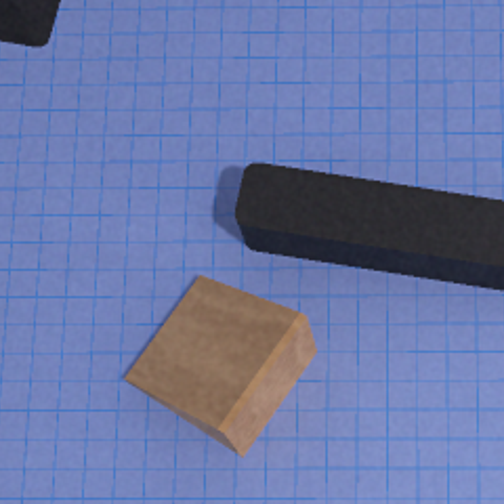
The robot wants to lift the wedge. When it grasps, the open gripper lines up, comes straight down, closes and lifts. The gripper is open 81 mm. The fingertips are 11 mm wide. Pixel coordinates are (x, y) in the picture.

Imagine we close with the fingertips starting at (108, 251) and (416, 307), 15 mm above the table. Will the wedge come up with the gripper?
No.
